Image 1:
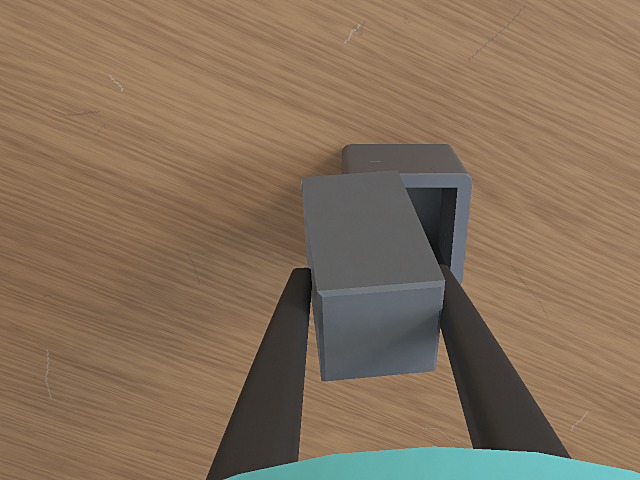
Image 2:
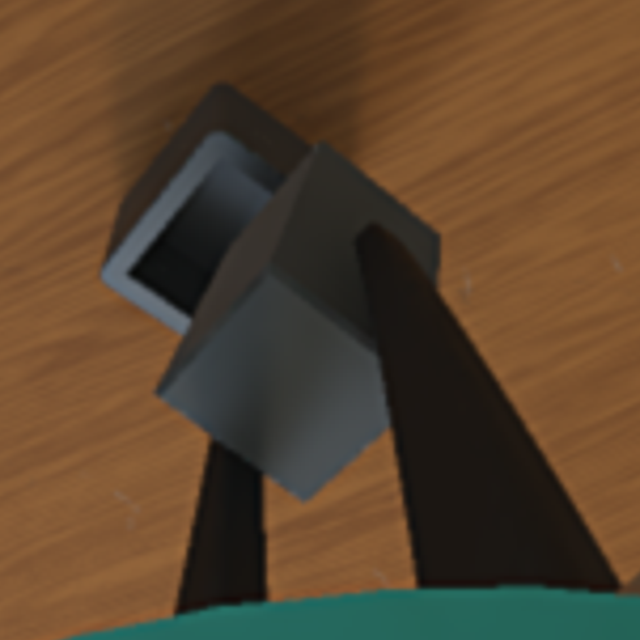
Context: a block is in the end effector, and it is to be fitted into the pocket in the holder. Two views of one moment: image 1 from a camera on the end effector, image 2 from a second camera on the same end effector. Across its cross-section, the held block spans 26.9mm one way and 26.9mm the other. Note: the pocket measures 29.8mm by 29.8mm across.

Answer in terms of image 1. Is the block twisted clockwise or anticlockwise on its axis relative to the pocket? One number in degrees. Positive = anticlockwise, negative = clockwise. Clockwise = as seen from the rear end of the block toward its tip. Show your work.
Across its tip, its midline runs from [306, 216] to [392, 210]
Matched to the pocket, that would run from [306, 215] to [392, 211]
So it's rolled about 2° anticlockwise
Final answer: 2
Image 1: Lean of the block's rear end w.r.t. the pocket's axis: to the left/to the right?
right
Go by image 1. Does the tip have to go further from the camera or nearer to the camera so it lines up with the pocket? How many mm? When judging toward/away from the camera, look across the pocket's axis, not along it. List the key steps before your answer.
Image 1: tip at [349, 213], pocket at [404, 233]
Image 2: tip at [334, 238], pocket at [235, 262]
Let g be the gap along the axis, d the offset away from image 1's camera, and s the offset to the right in image 1
s ≈ -15.3 mm
In image 1 it looks -9.6 mm out along the axis: 0.42 g + 0.91 d + 0.09 s = -9.6
In image 2 it looks -4.4 mm out along the axis: 0.44 g - 0.42 d + 0.8 s = -4.4
Solving: g = 6.4 mm, d = -12.0 mm
Final answer: further, 12.0 mm
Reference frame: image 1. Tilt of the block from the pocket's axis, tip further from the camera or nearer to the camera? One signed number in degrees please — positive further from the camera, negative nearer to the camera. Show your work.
If it were straight, the block would be seen about 22° from end-on
It's seen about 32° from end-on
Its rear end leans 32 - 22 = 10° further from the camera, so its tip points nearer to the camera
Final answer: -10
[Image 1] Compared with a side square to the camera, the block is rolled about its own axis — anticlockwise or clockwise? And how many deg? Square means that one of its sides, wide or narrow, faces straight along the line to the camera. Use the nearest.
clockwise, 12°
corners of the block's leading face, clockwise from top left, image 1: [304, 178], [393, 171], [390, 245], [308, 251]
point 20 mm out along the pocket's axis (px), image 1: [412, 262]
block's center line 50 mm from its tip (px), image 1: [379, 330]
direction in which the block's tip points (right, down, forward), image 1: [-0.09, -0.56, 0.83]
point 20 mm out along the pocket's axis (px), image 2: [234, 314]
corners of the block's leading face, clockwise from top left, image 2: [323, 144], [433, 233], [344, 326], [238, 243]
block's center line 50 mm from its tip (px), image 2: [290, 387]
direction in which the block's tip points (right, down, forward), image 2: [0.22, -0.42, 0.88]
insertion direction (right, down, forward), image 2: [0.01, -0.44, 0.90]
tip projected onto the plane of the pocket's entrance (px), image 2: [331, 224]
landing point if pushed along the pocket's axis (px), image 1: [349, 205]
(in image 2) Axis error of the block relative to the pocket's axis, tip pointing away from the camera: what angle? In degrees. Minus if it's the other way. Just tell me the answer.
2
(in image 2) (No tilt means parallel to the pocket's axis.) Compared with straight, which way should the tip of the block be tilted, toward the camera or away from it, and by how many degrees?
Toward the camera, 2°
